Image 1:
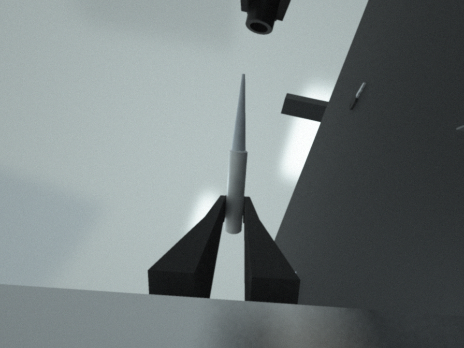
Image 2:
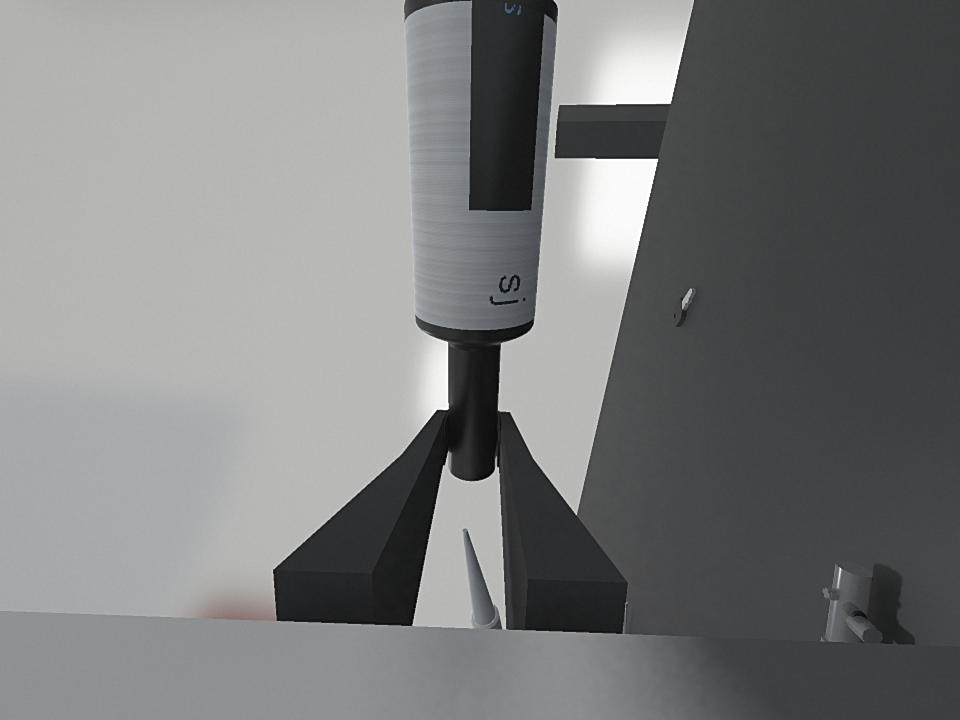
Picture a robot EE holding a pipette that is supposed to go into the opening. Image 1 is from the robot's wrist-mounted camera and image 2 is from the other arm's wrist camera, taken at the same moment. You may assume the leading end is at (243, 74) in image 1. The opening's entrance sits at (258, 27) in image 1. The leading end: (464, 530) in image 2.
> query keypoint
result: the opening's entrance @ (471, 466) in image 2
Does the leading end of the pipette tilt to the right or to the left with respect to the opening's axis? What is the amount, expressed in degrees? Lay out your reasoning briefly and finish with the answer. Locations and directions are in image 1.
Leading end at (243, 74)
50 mm back along its center line: (238, 145)
If it were straight, that would be at (226, 143)
The difference has a component of 12.1 px to the right
At about 1.32 px/mm, that's 12.1 / 1.32 = 9.2 mm
Its tail end leans asin(9.2 / 50) = 11° that way, so its leading end points to the left
Answer: left, 11 degrees
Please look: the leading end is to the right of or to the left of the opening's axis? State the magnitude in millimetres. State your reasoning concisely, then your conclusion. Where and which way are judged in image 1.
Leading end at (243, 74), opening at (258, 27)
Gap along the axis ≈ 31.4 mm
Pushed straight in, it lands at (255, 24)
Its miss has a component of 3.9 px to the left
Scale that way ≈ 1.48 px/mm
Offset = 3.9 / 1.48 = 2.6 mm
Answer: left, 2.6 mm
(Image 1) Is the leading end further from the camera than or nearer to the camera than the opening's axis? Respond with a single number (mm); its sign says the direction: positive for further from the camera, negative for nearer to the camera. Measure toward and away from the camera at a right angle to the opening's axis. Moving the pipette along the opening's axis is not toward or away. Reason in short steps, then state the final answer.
Image 1: leading end at (243, 74), opening at (258, 27)
Image 2: leading end at (464, 530), opening at (471, 466)
Let g be the gap along the axis, d the offset away from image 1's camera, and s the offset to the right in image 1
s ≈ -2.6 mm
In image 1 it looks 27.9 mm out along the axis: 0.92 g + 0.4 d = 27.9
In image 2 it looks 26.7 mm out along the axis: 0.8 g - 0.6 d - 0.03 s = 26.7
Solving: g = 31.4 mm, d = -2.5 mm
Answer: -2.5
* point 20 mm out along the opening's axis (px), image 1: (251, 58)
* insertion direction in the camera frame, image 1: [0.24, -0.95, -0.22]
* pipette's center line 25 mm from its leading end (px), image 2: (474, 571)
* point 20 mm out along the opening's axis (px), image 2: (471, 505)
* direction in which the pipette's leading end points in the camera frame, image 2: [-0.16, -0.91, -0.39]
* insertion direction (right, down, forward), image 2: [0.02, -0.92, -0.39]
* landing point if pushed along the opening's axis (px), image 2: (465, 470)
